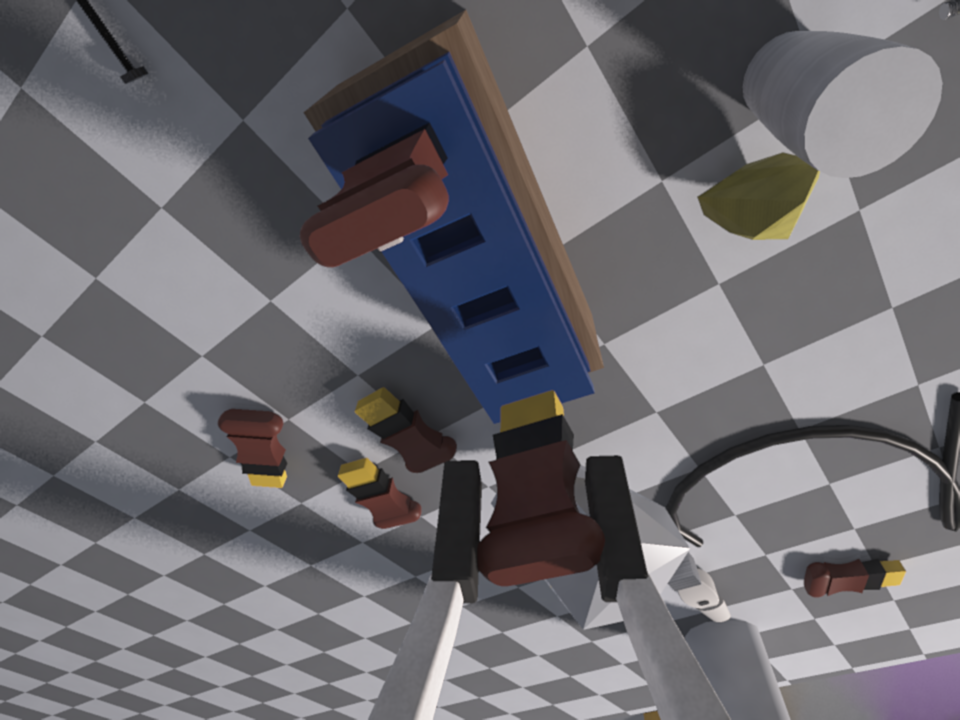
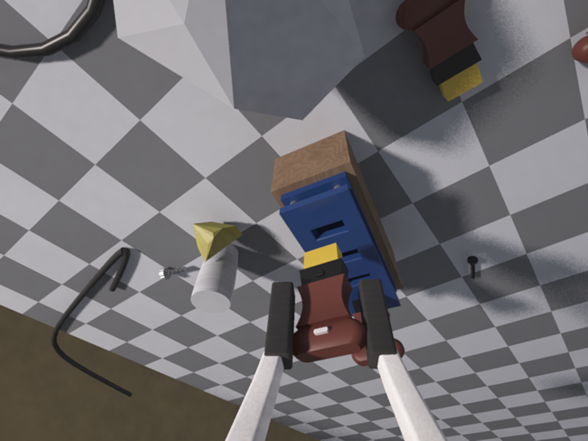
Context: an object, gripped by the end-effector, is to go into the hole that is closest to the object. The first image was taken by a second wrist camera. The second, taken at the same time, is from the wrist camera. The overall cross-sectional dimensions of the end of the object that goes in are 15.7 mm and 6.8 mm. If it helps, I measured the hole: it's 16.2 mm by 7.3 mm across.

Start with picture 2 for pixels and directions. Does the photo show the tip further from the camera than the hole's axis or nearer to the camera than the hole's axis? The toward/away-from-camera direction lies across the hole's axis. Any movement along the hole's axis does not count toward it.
nearer
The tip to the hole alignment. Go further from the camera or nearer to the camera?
further
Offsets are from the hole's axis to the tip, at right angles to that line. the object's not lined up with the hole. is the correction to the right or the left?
to the right
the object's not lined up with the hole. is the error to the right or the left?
to the left
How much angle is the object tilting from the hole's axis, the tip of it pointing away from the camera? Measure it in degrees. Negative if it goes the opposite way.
+2
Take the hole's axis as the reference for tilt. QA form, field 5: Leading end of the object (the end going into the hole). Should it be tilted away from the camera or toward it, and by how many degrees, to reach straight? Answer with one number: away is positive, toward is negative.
-2°
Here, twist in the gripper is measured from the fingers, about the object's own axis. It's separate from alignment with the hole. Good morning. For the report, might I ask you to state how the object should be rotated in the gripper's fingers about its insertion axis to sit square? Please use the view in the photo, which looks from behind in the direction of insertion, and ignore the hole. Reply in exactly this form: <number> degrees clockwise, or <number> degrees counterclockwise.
21 degrees clockwise
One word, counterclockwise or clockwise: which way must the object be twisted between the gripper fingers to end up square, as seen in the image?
clockwise
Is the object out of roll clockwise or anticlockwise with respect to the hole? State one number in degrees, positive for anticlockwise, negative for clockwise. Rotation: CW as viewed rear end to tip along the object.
+1
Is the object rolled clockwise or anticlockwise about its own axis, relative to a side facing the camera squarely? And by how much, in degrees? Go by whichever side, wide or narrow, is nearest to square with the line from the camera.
anticlockwise, 21°
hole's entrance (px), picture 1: (516, 365)
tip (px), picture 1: (531, 405)
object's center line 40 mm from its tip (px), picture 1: (537, 537)
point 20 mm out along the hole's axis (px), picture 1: (517, 412)
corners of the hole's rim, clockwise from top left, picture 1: (486, 365), (537, 347), (546, 365), (497, 382)
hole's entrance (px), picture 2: (329, 230)
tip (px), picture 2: (322, 252)
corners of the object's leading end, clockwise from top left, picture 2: (304, 252), (335, 242), (340, 252), (310, 261)
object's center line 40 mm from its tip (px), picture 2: (327, 333)
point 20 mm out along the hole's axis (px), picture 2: (331, 261)
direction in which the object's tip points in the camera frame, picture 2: [0.03, -0.65, 0.76]
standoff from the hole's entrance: 16 mm
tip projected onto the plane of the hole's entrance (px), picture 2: (321, 228)
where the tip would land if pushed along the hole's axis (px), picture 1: (529, 369)
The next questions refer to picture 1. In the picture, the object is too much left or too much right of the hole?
Too much right
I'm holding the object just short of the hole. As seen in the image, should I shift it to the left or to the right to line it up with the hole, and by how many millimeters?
To the left, 4 mm
